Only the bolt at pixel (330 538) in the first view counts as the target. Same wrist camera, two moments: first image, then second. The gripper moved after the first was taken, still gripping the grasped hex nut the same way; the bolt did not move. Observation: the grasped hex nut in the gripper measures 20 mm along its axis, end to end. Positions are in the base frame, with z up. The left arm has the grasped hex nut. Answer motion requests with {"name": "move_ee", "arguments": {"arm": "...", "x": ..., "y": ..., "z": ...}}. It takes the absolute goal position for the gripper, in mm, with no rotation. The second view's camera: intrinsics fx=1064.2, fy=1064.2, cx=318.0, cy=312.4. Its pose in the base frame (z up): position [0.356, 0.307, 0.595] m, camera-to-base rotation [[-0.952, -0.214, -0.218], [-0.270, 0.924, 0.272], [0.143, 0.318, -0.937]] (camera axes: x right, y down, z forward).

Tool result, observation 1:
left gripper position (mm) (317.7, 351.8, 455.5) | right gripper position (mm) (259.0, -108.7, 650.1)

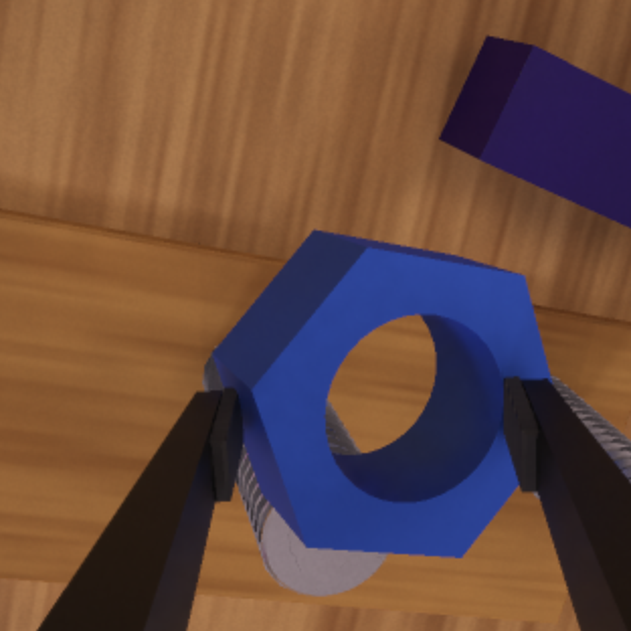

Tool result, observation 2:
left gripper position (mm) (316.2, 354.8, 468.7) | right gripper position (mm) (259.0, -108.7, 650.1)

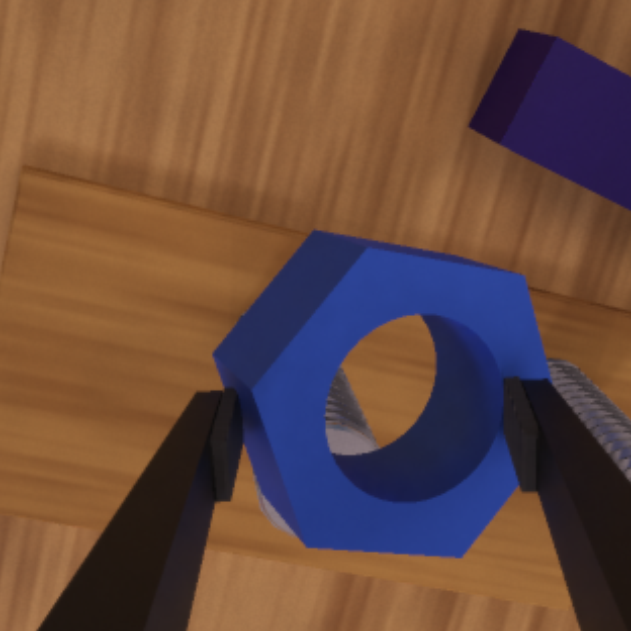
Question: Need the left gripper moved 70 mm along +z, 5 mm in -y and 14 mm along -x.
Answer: {"name": "move_ee", "arguments": {"arm": "left", "x": 302.2, "y": 349.8, "z": 538.7}}
